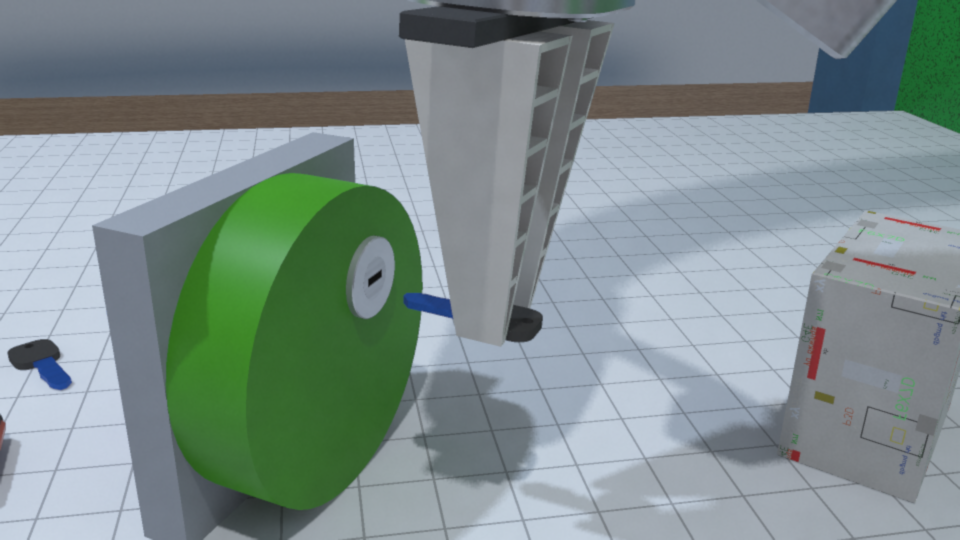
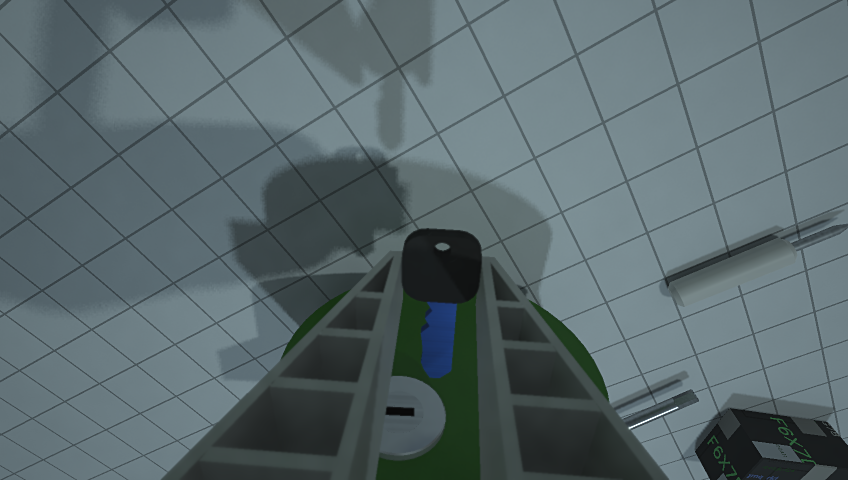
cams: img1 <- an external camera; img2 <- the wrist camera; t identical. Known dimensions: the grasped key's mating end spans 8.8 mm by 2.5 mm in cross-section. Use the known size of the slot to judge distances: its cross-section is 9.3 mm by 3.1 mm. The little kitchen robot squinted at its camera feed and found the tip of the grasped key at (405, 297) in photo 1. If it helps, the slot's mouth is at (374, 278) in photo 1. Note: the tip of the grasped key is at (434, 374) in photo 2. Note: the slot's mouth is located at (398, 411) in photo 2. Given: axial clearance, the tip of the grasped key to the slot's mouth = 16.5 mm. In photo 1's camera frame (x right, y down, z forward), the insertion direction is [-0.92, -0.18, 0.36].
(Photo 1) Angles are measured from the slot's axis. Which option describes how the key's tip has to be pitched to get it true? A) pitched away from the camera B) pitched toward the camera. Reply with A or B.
A
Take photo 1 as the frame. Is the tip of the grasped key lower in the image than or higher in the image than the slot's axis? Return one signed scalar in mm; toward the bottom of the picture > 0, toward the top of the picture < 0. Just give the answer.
4.1
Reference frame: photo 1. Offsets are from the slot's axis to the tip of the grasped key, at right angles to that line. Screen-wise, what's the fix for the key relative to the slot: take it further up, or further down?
Take it further up on the screen.
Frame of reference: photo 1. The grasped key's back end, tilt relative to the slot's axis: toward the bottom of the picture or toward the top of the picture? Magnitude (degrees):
1° down
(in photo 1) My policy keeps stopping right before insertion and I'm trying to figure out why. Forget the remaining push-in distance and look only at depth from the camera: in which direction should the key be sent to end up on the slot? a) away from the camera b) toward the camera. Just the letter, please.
a
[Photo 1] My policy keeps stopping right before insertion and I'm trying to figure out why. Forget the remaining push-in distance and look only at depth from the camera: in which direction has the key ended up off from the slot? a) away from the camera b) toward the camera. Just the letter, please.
b
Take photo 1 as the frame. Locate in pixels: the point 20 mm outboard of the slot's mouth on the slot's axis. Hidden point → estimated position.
(428, 289)
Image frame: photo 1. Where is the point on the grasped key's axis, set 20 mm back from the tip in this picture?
(463, 311)
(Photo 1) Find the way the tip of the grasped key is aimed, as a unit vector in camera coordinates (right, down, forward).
[-0.93, -0.20, 0.32]
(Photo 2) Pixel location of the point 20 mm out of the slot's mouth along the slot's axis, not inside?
(401, 362)
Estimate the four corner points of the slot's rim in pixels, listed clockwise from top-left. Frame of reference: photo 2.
(383, 406), (414, 407), (414, 416), (382, 415)
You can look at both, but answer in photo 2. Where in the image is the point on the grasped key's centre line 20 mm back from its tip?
(438, 317)
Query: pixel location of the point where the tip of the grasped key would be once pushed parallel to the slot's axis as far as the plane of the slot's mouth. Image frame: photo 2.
(430, 413)
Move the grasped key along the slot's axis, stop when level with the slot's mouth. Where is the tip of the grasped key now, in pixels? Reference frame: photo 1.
(360, 287)
